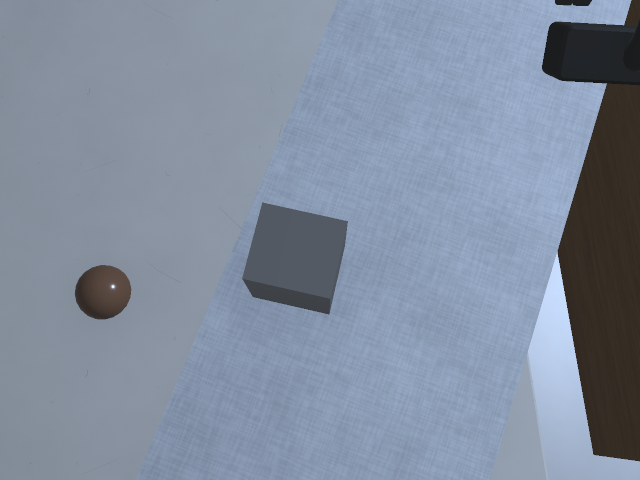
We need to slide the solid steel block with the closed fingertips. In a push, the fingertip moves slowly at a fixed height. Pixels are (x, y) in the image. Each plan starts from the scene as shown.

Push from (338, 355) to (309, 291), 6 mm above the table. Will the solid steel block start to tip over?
No

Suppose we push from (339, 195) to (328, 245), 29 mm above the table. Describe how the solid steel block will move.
It slides, and turns clockwise by about 10° (seen from above).

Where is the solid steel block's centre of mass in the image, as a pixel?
(297, 261)

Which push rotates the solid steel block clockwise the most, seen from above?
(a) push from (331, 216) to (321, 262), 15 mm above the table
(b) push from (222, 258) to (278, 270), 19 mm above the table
(a)

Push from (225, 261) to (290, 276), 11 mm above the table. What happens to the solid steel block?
It slides, and turns counterclockwise by about 10° (seen from above).

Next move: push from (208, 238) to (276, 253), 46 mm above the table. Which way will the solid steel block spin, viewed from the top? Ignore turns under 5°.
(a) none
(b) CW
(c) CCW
a
